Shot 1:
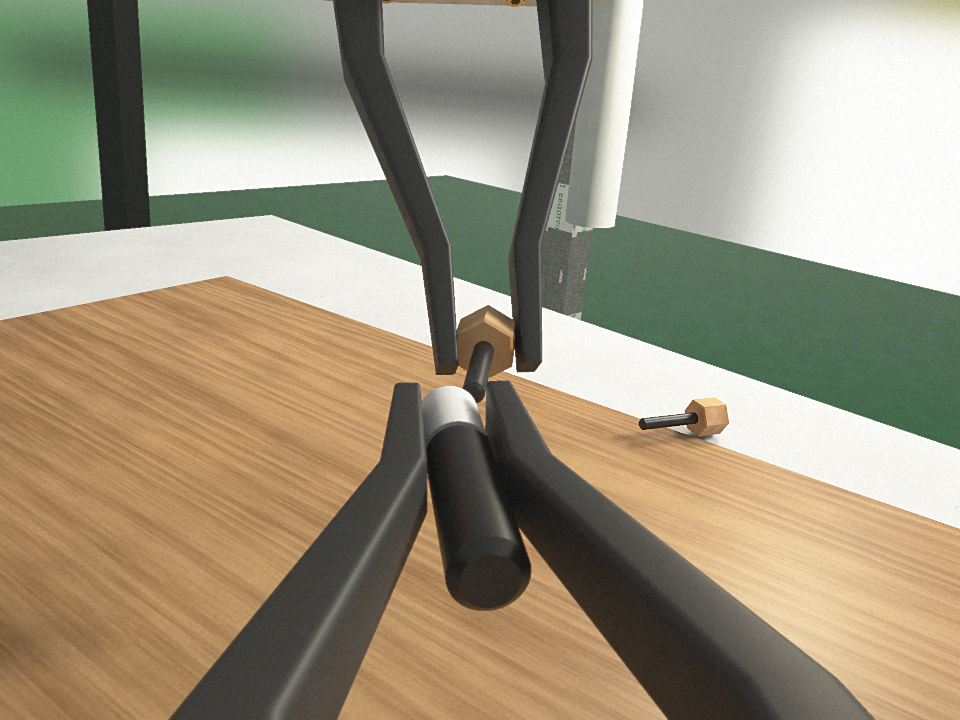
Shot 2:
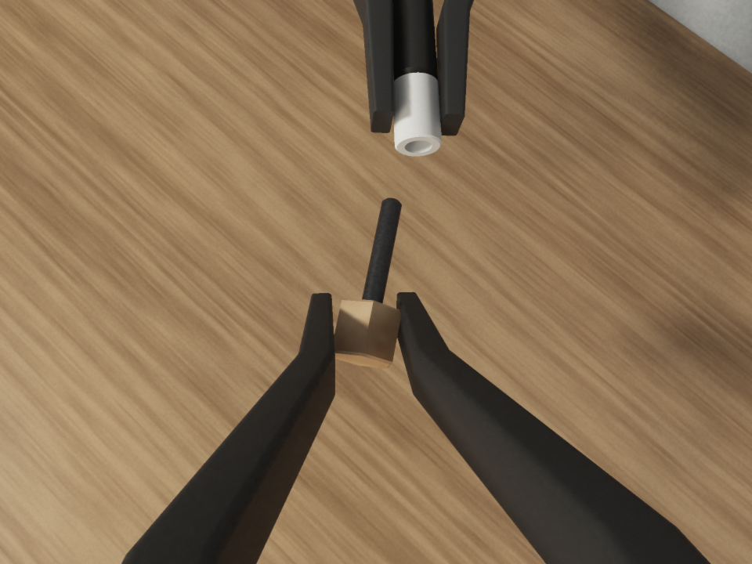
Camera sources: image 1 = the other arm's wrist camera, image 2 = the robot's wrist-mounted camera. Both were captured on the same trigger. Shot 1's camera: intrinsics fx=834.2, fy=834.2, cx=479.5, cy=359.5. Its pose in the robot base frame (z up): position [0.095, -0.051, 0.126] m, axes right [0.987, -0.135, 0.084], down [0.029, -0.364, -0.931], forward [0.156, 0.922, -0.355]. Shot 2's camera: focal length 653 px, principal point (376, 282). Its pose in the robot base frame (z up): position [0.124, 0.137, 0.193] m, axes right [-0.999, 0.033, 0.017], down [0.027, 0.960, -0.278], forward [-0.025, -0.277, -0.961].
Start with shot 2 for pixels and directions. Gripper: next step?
Swing the grasped object's back end 13° right and 2° farther from the camera, pivoting on its tip. Shift the grasped object 6 mm right and 1 mm closer to the camera. Then slide it straight in.
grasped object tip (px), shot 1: (473, 394)
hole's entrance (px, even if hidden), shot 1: (447, 413)
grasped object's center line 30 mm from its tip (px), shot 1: (486, 339)
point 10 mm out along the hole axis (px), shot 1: (441, 390)
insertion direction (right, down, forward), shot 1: [0.14, 0.34, -0.93]
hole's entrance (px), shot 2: (418, 146)
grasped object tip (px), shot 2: (392, 200)
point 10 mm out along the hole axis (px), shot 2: (420, 191)
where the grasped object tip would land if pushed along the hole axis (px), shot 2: (390, 149)
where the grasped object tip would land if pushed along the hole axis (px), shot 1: (481, 420)
